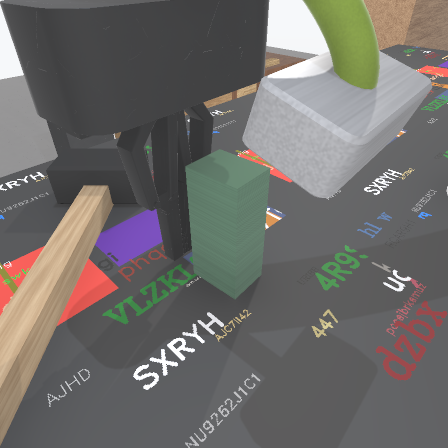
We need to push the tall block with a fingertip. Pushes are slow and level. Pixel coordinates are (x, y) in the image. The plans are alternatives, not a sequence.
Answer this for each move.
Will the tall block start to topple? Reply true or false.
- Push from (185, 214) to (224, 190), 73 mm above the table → true
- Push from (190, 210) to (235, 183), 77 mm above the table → true
